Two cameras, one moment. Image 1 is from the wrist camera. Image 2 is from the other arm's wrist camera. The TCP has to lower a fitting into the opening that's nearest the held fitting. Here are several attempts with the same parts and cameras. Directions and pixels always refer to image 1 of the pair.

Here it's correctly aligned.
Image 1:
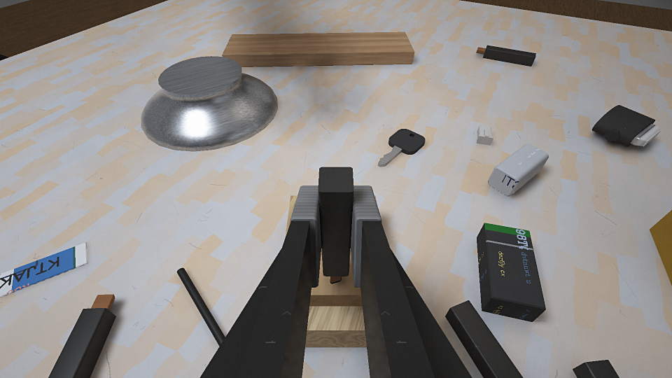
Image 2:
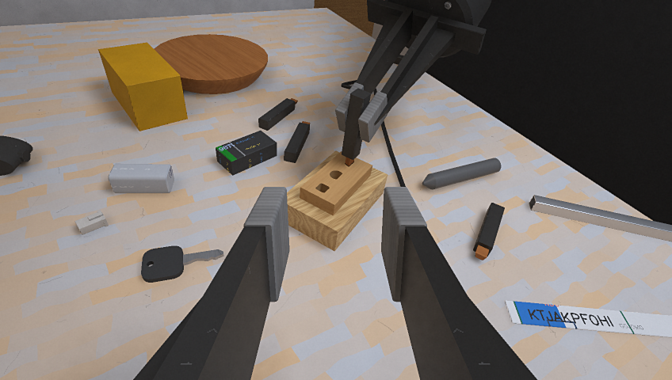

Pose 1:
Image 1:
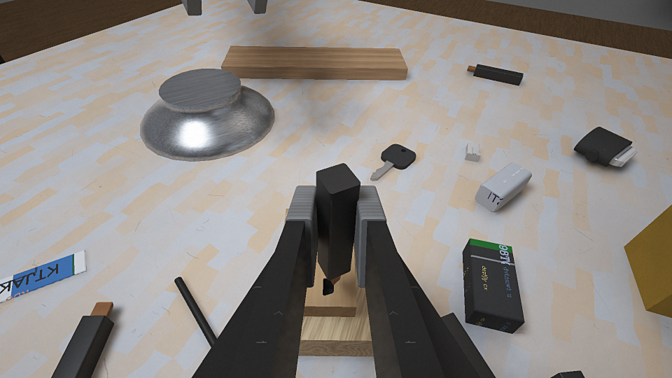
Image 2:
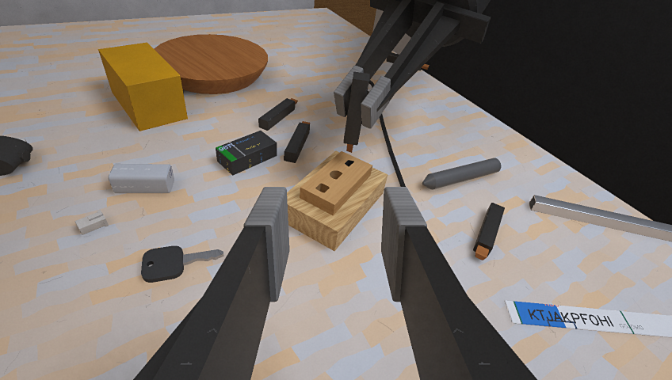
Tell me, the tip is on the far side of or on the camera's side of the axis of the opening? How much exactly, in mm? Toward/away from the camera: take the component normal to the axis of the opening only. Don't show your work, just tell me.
0.8 mm to the camera's side
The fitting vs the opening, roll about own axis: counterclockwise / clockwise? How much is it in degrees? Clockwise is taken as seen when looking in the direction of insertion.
27 degrees counterclockwise
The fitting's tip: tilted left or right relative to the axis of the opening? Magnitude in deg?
0 degrees
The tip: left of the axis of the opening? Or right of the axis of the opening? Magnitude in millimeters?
2.0 mm right
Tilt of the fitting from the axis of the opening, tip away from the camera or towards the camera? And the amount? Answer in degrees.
0 degrees
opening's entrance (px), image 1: (328, 286)
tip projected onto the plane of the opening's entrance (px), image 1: (332, 288)
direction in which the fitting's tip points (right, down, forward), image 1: [-0.03, 0.71, 0.71]

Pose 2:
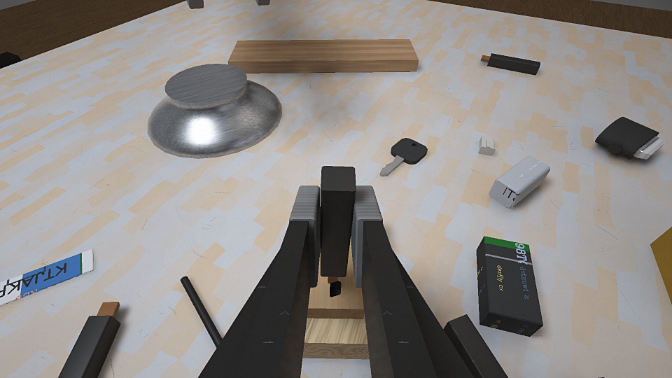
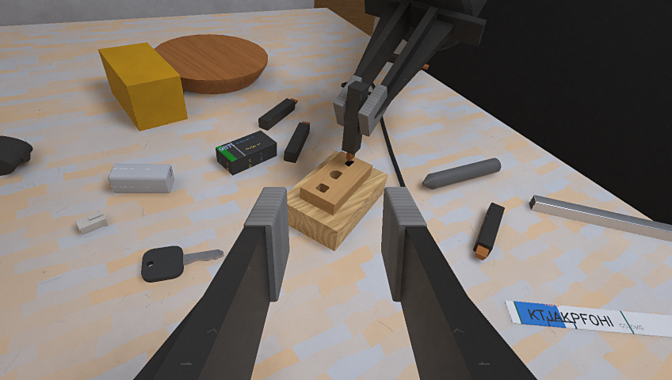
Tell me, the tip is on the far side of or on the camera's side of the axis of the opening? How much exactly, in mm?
2.4 mm to the far side
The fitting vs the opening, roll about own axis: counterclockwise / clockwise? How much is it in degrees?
1 degree counterclockwise
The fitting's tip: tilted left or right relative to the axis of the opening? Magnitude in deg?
2 degrees left
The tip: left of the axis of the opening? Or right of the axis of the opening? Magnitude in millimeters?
1.1 mm left
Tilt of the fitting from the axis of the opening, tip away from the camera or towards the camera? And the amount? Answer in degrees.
1 degree towards
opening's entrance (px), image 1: (335, 287)
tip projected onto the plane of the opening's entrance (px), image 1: (332, 282)
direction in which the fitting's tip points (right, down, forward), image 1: [-0.04, 0.70, 0.71]

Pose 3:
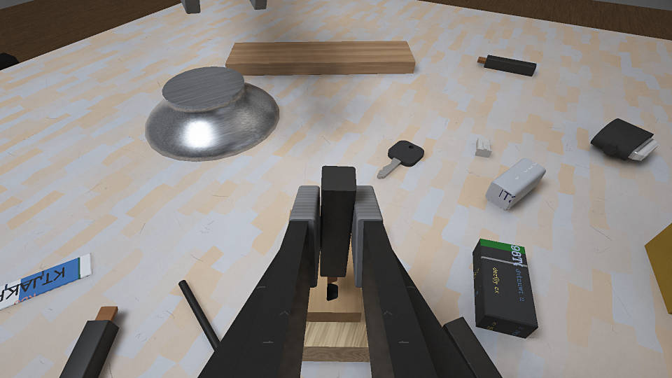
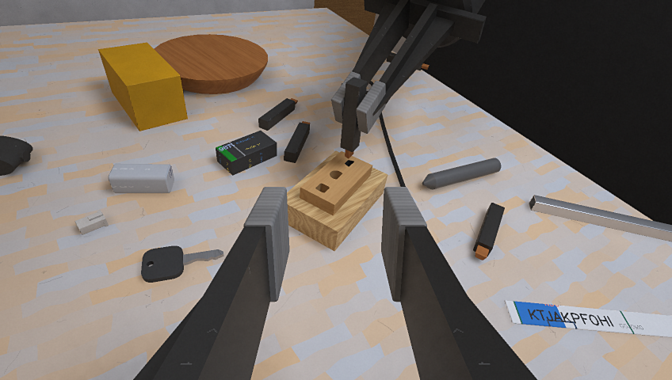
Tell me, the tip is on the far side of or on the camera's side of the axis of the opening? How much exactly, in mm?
2.9 mm to the far side
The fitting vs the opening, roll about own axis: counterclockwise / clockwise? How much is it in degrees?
1 degree counterclockwise
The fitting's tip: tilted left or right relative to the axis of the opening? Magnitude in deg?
2 degrees left
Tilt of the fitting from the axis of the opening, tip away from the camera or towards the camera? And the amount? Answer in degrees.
1 degree towards
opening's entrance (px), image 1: (332, 291)
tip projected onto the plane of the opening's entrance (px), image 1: (332, 285)
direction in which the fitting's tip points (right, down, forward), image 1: [-0.04, 0.71, 0.71]

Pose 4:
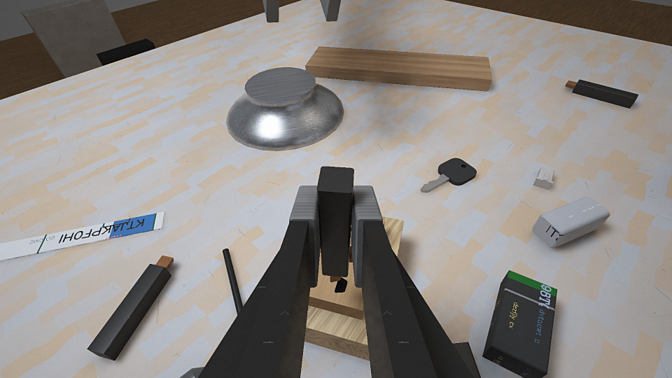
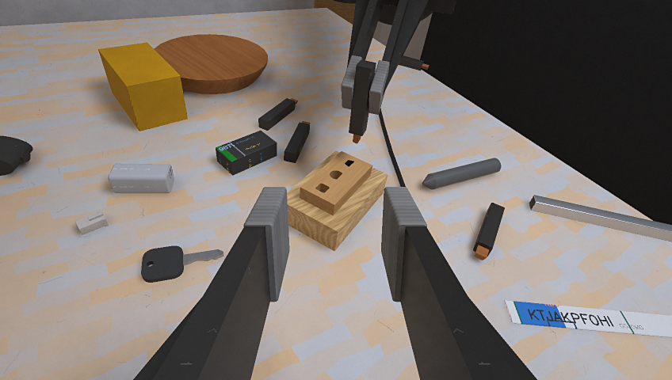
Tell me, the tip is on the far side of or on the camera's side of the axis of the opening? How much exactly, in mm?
4.4 mm to the camera's side
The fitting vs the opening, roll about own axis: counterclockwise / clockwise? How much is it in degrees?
11 degrees counterclockwise
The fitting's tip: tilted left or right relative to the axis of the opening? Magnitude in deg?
2 degrees left
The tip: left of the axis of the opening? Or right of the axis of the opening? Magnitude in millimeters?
2.2 mm left
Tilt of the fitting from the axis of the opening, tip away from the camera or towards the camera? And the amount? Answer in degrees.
1 degree away
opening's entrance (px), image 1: (341, 285)
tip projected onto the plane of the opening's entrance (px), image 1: (337, 294)
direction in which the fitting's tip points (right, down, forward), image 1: [0.00, 0.69, 0.72]

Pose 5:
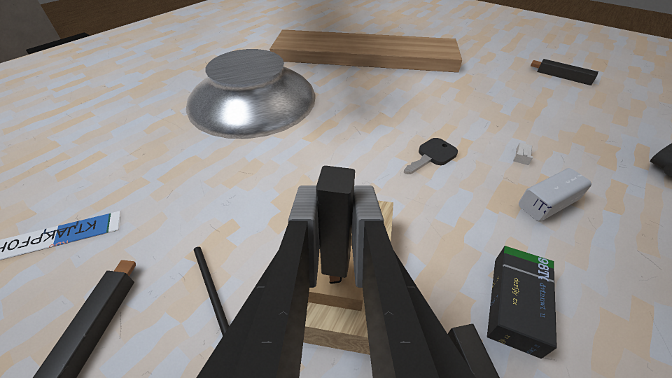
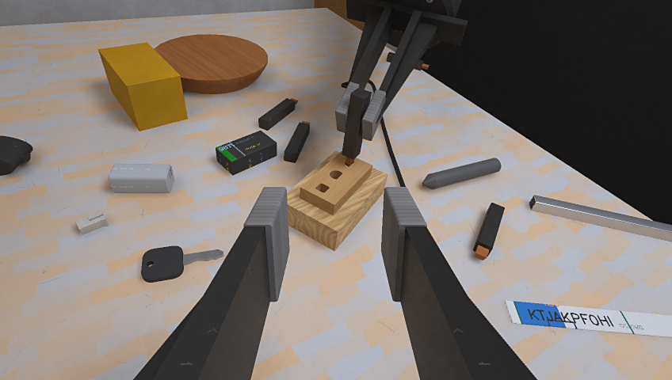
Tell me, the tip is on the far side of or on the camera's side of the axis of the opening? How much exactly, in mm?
0.1 mm to the far side
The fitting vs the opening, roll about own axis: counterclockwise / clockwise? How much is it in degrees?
0 degrees
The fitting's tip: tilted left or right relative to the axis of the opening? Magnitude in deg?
0 degrees
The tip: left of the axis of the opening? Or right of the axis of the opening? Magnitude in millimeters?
0.2 mm left
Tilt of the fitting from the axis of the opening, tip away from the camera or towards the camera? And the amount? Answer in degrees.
0 degrees
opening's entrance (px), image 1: (336, 275)
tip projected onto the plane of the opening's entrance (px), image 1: (336, 275)
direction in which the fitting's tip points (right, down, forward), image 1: [0.00, 0.69, 0.72]
